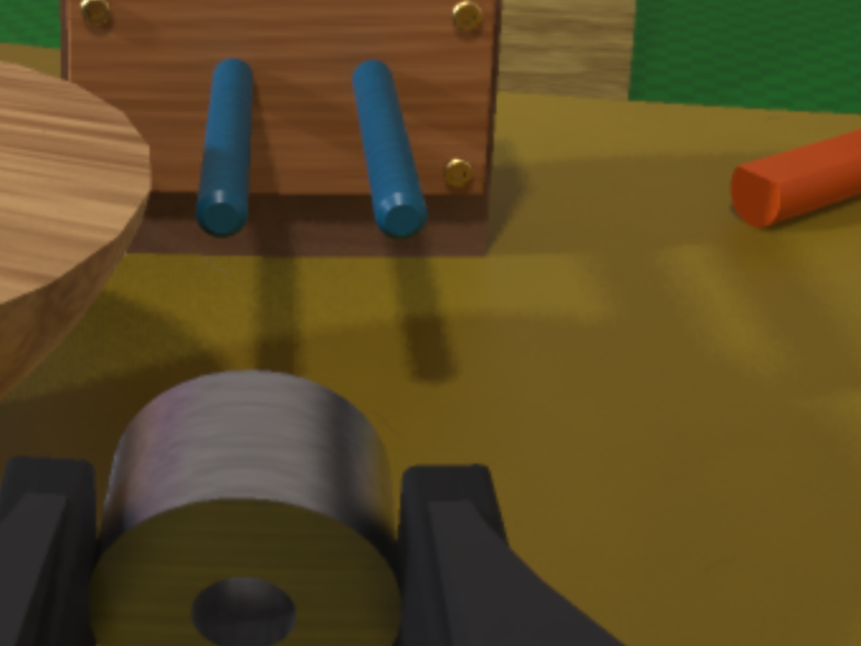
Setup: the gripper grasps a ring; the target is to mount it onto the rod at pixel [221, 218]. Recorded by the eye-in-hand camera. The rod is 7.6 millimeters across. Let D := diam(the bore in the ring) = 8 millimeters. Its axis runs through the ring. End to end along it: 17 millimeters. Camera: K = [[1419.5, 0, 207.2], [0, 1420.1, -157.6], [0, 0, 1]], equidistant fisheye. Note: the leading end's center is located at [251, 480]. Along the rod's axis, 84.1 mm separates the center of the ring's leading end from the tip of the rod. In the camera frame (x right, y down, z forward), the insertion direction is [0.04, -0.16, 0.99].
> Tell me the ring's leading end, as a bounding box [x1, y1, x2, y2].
[114, 368, 390, 580]
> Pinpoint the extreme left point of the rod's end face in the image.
[204, 217]
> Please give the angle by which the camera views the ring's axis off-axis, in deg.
38 deg
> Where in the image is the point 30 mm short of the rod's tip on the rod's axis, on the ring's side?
[212, 316]
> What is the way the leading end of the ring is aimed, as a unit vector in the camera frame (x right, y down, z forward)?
[0.06, -0.21, 0.98]
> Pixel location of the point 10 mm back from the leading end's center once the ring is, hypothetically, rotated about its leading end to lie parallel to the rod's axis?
[249, 549]
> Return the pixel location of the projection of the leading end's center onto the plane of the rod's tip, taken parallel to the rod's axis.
[260, 137]
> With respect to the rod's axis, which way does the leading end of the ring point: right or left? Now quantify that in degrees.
right, 1 deg
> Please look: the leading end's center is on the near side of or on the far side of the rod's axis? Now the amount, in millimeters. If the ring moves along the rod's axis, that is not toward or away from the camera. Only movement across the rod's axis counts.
near side, 13 mm
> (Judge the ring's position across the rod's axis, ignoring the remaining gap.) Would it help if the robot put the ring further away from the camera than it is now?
Yes
